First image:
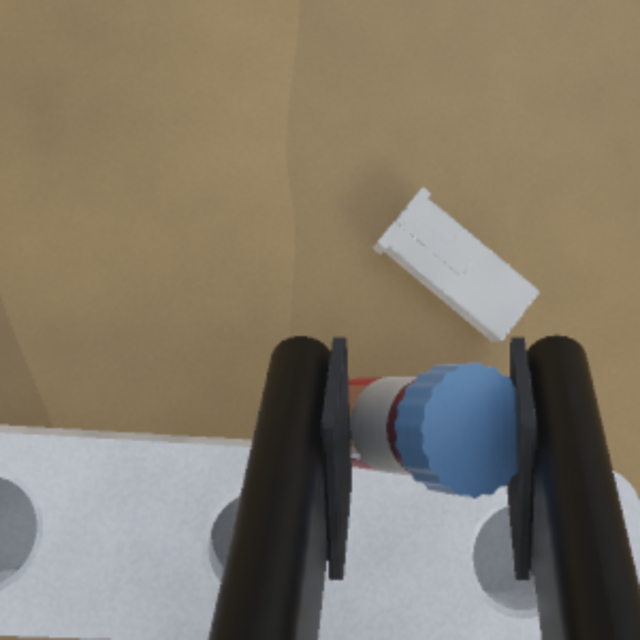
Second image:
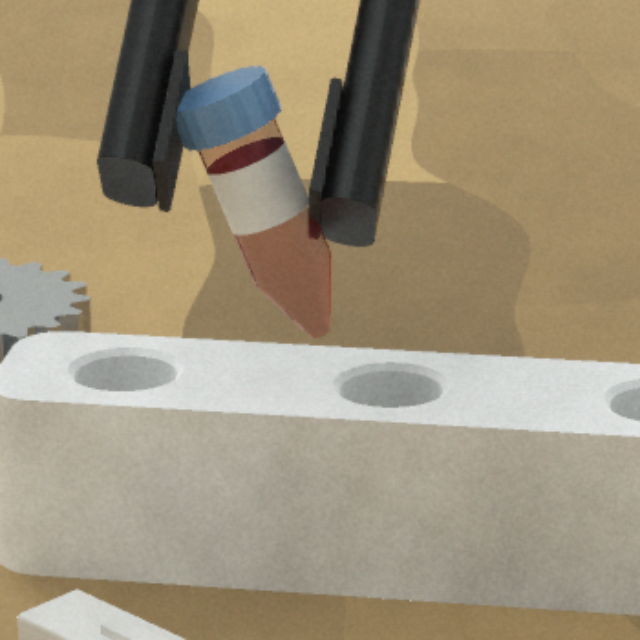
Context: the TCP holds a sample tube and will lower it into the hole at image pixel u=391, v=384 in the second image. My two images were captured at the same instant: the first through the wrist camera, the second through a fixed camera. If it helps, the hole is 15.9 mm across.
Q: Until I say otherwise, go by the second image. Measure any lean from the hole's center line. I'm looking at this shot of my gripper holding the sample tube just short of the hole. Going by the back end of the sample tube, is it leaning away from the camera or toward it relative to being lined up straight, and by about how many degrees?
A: Away from the camera, 3°
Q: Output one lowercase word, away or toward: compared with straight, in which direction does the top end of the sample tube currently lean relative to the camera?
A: away
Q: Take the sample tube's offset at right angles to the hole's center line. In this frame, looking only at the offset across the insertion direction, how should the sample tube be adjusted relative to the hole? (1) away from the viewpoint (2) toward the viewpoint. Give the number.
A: 1
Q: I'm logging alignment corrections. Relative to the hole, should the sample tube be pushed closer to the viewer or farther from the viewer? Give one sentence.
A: It should be pushed farther from the viewer.
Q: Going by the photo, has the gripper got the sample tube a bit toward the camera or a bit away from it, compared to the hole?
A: A bit toward the camera, 17.9 mm.
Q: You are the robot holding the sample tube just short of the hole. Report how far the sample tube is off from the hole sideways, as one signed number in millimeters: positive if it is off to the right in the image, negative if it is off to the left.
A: -10.4 mm
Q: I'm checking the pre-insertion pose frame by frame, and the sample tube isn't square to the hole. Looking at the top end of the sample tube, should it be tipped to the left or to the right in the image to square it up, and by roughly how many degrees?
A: To the right, about 22°
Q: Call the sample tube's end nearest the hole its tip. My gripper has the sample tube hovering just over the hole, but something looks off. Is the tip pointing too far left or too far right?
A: Too far right.
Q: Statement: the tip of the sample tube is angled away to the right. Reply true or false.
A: true
